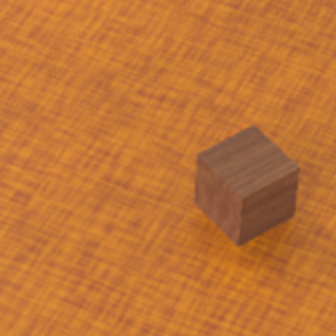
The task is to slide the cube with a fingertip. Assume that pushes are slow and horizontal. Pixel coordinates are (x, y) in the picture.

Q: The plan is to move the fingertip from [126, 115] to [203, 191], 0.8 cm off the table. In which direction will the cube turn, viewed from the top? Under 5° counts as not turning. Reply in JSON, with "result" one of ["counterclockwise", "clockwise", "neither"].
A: {"result": "counterclockwise"}
